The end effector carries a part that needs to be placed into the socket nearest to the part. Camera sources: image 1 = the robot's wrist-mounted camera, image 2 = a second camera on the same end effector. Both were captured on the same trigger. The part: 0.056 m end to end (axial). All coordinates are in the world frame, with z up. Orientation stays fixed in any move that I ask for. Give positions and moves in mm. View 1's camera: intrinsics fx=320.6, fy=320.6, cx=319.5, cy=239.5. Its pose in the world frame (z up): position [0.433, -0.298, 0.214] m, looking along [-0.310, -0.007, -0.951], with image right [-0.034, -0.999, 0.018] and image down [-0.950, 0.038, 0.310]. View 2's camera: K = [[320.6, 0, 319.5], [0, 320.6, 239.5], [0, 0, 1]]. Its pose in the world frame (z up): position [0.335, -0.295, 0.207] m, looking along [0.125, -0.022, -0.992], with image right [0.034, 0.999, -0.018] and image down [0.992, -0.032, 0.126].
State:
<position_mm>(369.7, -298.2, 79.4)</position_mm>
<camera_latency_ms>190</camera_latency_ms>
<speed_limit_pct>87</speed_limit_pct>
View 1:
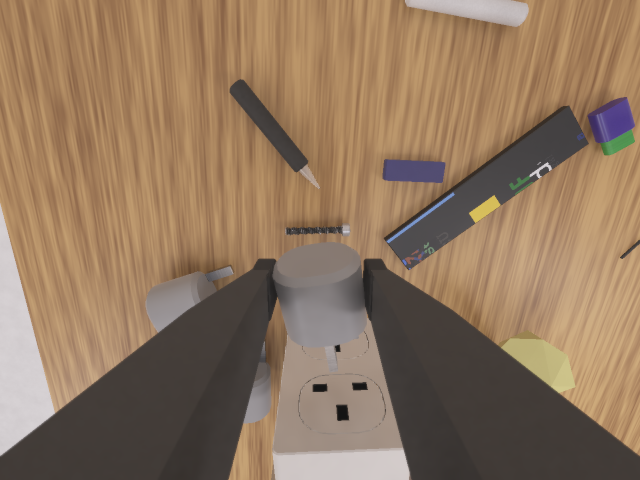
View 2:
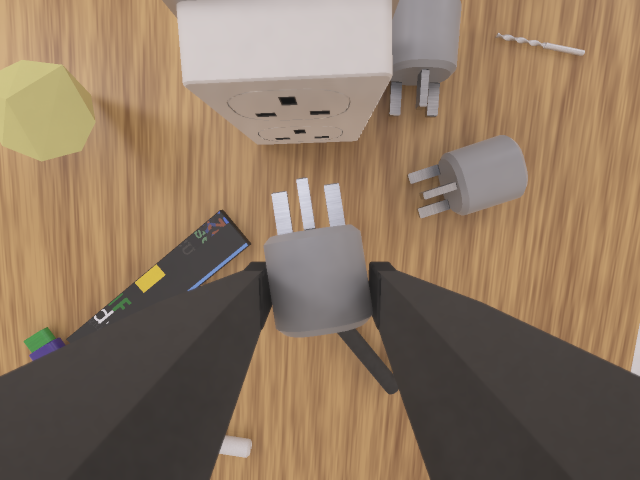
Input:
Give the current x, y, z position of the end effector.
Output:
(369.7, -298.2, 79.4)
